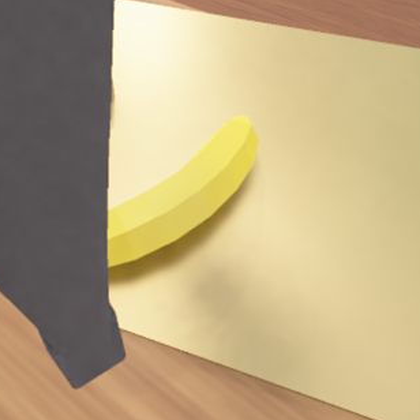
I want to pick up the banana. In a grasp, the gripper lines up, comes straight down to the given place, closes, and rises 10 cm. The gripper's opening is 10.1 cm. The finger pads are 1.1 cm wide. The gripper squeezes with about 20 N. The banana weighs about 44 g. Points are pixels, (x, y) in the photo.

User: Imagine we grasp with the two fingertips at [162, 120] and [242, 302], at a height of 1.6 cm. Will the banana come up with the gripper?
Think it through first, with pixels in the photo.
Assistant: Way in: clear.
The fingers overlap it by 0.8 cm from their tips.
They meet a corner or a slope.
That's too steep for friction to hold.
Answer: No
